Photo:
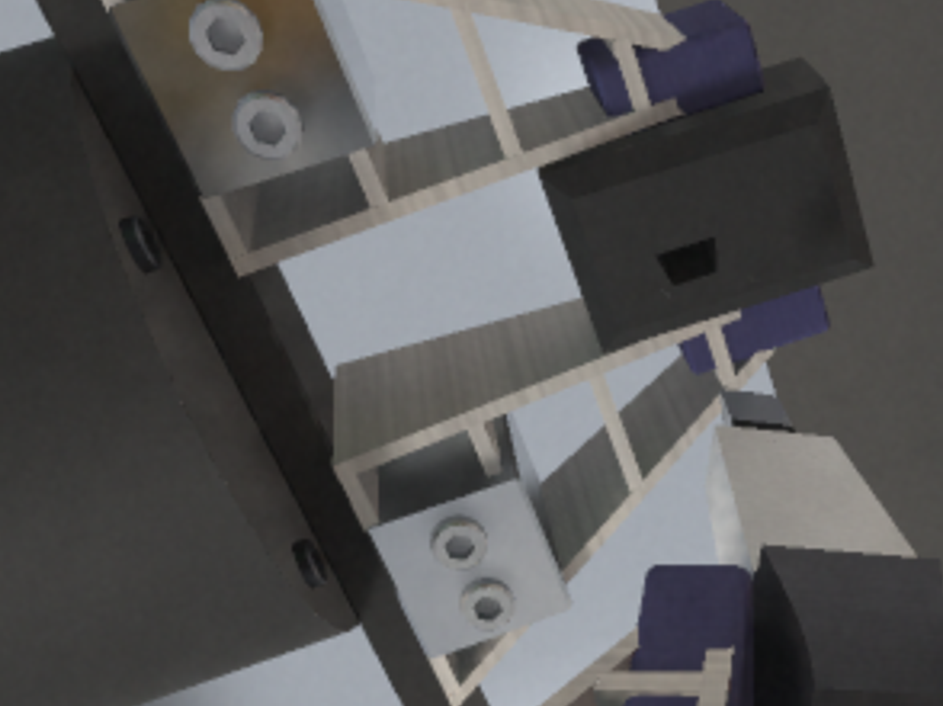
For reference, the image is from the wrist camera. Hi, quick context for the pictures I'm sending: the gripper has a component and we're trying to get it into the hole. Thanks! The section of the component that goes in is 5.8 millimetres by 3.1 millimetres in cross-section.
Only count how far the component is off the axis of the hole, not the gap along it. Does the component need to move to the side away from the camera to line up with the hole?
No
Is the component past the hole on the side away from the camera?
Yes
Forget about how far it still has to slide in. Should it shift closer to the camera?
Yes
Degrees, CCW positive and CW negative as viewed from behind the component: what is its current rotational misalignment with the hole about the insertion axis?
-26°
